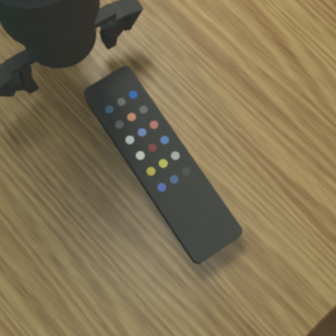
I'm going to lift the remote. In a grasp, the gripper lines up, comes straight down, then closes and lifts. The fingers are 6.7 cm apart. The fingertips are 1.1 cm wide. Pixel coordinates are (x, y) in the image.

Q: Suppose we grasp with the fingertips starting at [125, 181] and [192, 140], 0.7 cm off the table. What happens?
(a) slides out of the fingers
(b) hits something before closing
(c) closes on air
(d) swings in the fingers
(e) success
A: e
